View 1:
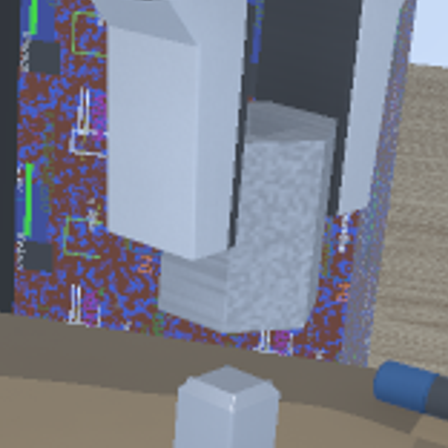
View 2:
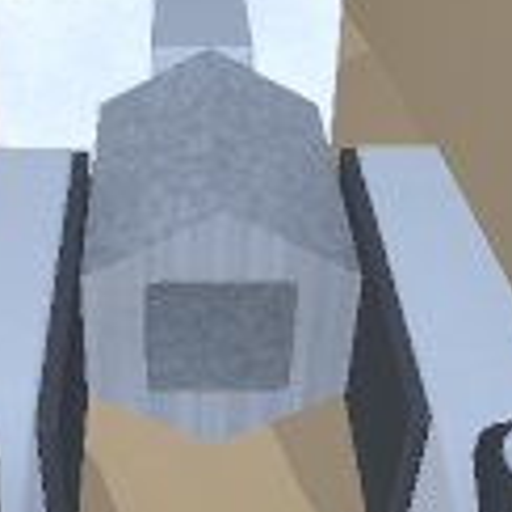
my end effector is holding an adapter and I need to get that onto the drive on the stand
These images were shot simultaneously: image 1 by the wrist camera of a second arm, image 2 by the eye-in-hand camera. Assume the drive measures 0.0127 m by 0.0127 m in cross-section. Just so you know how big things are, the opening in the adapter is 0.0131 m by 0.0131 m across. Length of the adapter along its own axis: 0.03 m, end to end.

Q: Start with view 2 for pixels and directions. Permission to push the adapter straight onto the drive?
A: Yes. It's lined up and straight, so slide it straight on.

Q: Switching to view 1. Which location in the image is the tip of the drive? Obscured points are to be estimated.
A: [230, 379]

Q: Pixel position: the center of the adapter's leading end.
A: [237, 305]

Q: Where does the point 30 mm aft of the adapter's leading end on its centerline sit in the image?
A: [254, 122]

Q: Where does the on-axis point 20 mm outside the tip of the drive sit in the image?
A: [240, 265]

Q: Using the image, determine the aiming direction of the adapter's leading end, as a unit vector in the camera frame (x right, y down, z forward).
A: [-0.04, 0.88, 0.48]

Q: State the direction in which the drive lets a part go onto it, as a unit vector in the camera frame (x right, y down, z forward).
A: [-0.04, 0.87, 0.49]

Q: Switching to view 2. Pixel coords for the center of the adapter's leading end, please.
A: [207, 157]

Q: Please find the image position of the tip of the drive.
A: [202, 99]

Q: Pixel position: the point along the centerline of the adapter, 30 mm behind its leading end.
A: [219, 338]

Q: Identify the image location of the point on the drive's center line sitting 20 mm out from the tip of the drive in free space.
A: [208, 191]

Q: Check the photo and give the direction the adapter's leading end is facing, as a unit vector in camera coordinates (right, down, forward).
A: [0.00, -0.43, 0.90]

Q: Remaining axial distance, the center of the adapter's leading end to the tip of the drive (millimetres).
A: 13.1 mm

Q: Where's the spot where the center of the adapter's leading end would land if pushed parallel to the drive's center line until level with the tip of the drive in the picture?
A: [204, 99]

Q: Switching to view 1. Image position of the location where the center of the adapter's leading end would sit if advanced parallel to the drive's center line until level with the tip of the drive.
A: [230, 379]
